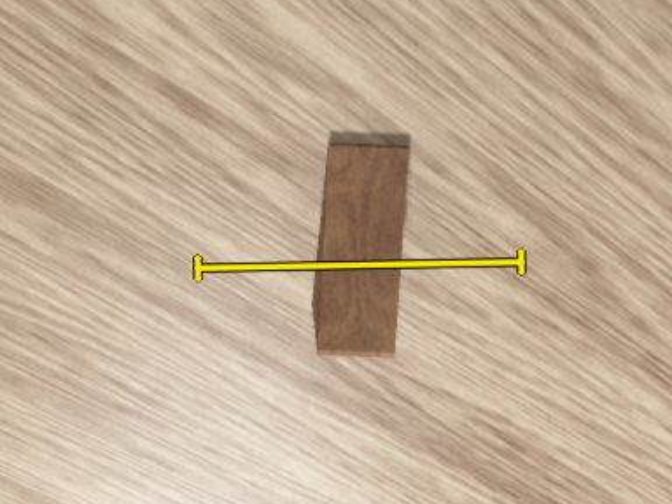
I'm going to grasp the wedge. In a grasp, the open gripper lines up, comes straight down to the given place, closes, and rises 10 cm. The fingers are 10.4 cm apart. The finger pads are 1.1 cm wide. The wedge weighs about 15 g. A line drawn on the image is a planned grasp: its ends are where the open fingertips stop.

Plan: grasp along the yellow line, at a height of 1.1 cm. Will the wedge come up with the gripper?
Yes
